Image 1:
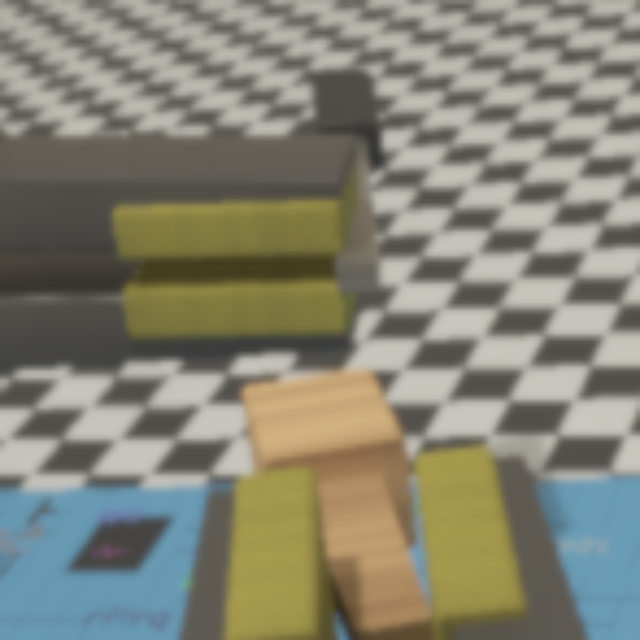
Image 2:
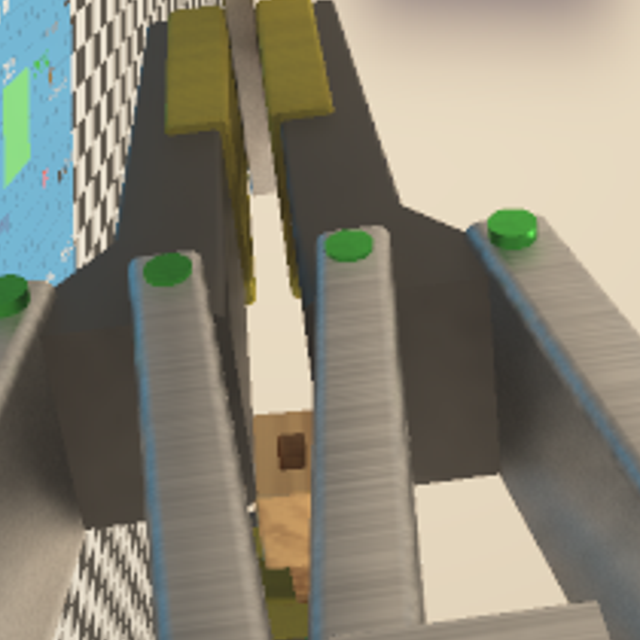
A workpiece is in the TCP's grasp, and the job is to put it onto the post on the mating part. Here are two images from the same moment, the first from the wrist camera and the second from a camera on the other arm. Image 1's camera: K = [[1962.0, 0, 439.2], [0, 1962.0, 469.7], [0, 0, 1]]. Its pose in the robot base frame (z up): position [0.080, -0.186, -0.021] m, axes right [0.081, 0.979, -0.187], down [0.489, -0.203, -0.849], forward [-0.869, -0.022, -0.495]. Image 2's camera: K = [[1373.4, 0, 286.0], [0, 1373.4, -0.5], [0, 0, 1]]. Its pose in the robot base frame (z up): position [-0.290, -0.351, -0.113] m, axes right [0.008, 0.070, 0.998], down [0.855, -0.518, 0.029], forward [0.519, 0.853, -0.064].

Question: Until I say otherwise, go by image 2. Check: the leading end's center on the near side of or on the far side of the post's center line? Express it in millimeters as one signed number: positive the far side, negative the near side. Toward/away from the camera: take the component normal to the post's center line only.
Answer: -7
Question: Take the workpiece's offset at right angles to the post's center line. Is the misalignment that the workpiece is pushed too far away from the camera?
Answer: No
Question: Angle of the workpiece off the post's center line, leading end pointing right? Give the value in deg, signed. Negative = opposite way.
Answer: 0
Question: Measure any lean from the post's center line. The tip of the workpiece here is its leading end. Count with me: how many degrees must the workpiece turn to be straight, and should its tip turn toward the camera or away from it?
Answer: 8 degrees, away from the camera.
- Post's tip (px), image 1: [359, 277]
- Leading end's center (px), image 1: [313, 428]
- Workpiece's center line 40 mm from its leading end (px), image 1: [373, 587]
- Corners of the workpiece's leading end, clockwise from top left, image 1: [240, 386], [371, 365], [383, 469], [255, 491]
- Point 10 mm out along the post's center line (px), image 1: [361, 301]
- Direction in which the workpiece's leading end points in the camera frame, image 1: [-0.20, -0.40, 0.90]
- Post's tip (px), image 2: [264, 181]
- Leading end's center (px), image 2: [291, 451]
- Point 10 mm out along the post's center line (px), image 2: [271, 234]
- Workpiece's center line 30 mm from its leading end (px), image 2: [306, 551]
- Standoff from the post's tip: 48 mm
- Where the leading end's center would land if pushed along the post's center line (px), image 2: [256, 211]
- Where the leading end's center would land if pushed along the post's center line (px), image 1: [311, 291]
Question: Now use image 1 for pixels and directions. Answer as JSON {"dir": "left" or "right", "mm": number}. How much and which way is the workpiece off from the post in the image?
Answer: {"dir": "left", "mm": 7}
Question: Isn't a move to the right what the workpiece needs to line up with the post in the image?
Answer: Yes
